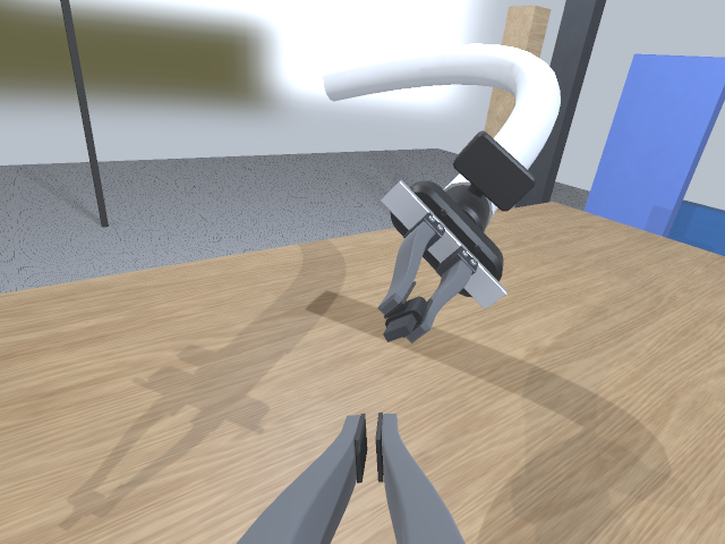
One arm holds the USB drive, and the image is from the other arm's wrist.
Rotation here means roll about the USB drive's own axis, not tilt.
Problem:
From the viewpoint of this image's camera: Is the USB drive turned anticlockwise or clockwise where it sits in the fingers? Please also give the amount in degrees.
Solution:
clockwise, 16.0°
